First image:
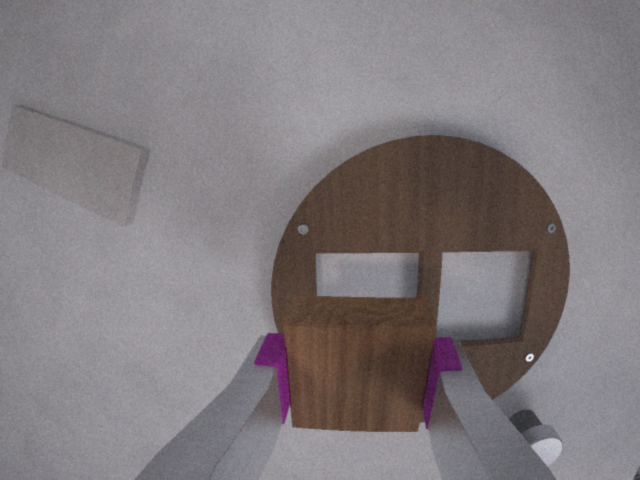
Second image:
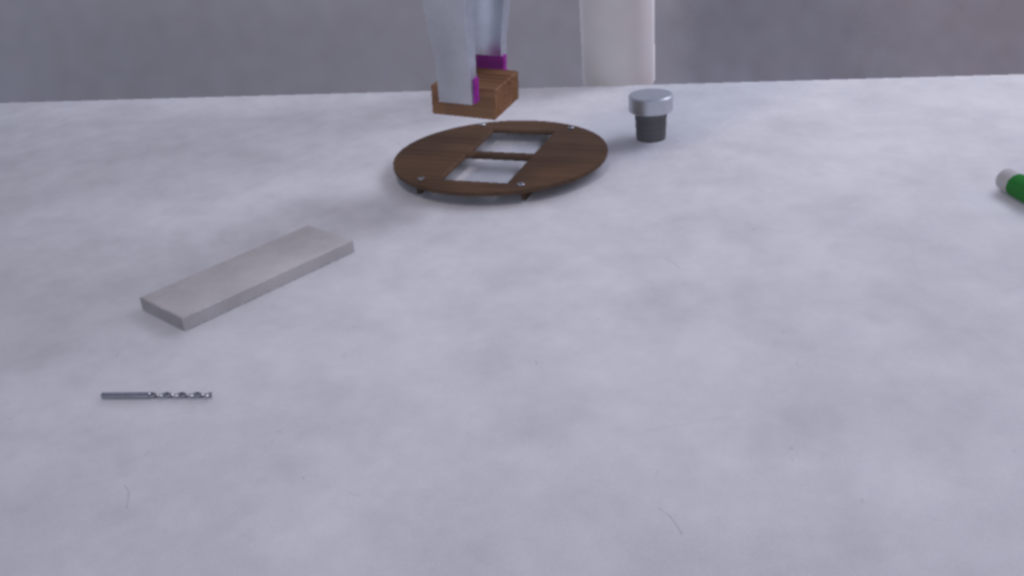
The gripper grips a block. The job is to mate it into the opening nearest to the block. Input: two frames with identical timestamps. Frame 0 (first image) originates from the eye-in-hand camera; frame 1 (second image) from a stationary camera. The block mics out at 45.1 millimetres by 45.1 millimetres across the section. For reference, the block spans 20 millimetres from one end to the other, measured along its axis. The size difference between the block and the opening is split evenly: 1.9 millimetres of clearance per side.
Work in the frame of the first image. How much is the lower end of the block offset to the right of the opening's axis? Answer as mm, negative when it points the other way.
-4.5
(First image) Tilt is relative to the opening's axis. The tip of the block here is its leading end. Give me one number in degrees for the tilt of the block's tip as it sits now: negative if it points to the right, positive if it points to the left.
-2°
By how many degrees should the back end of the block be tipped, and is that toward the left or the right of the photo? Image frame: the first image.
2°, toward the right.
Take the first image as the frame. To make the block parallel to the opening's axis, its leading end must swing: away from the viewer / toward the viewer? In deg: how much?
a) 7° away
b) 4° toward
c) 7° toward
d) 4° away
d
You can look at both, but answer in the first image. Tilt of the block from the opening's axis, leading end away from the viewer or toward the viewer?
Toward
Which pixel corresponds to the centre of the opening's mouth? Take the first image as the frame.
(367, 302)
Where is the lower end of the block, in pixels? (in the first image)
(358, 350)
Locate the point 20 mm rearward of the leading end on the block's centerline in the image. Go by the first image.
(357, 385)
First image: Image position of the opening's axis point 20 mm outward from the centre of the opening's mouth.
(368, 321)
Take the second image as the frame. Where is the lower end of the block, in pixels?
(476, 106)
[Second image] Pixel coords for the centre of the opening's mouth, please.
(485, 167)
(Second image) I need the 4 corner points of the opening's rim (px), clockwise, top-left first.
(440, 178), (465, 154), (528, 157), (506, 182)
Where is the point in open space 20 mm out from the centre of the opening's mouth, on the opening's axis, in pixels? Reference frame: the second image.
(482, 140)
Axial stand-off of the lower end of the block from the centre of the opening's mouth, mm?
46.1 mm
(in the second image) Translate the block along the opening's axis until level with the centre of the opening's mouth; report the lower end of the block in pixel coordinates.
(482, 170)
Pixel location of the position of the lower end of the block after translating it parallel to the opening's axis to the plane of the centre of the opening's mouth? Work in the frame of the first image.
(357, 301)
